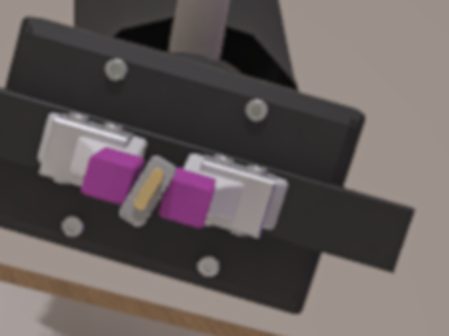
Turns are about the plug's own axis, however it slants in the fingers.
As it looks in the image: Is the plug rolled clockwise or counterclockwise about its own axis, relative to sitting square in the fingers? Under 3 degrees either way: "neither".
clockwise
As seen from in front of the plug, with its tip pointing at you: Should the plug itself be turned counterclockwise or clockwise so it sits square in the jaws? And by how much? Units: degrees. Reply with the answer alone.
15 degrees counterclockwise
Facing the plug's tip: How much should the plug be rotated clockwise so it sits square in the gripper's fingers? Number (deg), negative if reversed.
-15
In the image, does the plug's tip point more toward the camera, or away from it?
toward
